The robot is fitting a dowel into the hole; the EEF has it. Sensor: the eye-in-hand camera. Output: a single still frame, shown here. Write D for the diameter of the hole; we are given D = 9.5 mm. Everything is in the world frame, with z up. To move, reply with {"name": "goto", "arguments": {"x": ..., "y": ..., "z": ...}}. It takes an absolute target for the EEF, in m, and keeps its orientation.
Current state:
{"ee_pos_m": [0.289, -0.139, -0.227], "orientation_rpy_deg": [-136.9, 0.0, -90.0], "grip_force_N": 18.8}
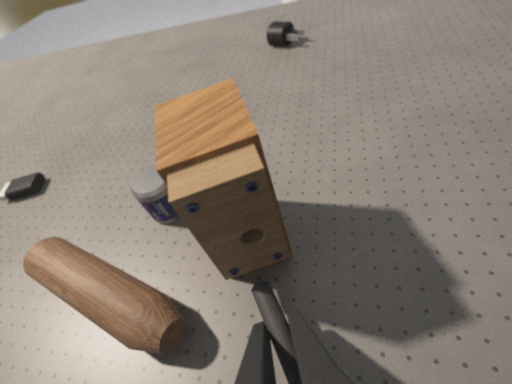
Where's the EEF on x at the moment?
0.289 m
